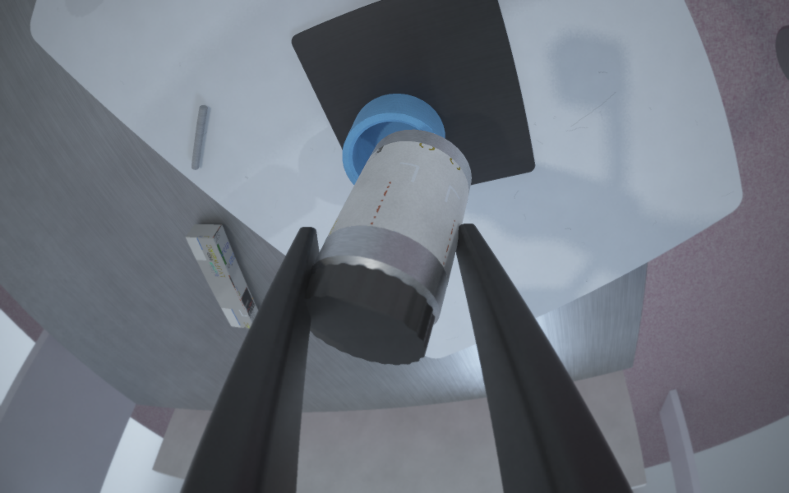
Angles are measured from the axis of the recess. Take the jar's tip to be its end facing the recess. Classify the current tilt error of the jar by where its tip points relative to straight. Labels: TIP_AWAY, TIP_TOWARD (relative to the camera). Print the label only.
TIP_TOWARD

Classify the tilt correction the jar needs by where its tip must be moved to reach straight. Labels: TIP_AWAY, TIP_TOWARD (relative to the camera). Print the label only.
TIP_AWAY

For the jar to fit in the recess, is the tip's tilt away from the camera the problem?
No

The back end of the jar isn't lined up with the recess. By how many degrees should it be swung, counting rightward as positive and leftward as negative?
+9.6°

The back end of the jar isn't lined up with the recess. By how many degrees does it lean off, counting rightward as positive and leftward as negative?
-9.6°

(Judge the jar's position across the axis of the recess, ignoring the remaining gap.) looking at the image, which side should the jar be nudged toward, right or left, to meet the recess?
left

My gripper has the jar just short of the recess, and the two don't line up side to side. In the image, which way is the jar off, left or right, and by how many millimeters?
Right, 14.8 mm

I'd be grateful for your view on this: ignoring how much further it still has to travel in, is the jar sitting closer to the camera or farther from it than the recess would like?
closer

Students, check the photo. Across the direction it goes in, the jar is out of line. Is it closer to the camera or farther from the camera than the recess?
Closer

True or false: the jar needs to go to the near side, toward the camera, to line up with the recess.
False
